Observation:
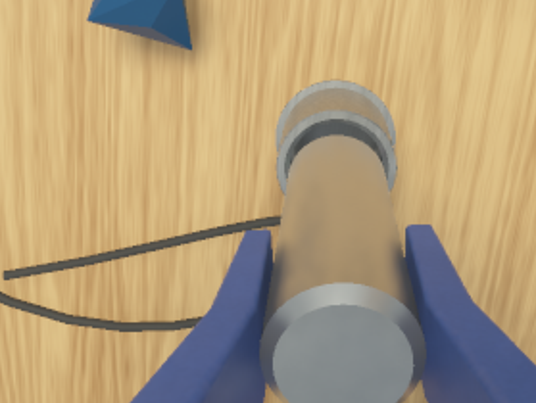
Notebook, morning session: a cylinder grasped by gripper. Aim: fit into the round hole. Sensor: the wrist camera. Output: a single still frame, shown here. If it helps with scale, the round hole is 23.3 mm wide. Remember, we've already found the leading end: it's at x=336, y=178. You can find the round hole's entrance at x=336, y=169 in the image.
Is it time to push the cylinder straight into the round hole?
Yes. It's lined up and straight, so push it straight in.
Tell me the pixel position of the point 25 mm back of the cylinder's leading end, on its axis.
x=338, y=224
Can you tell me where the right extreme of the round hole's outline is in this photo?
x=383, y=167
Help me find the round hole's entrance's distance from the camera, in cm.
15.7 cm
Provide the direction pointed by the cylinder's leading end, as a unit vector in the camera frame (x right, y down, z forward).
[0.00, -0.30, 0.95]
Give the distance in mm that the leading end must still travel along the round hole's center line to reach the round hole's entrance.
6 mm
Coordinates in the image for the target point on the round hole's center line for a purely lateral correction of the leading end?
x=336, y=178
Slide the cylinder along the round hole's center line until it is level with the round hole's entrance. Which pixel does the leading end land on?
x=336, y=169
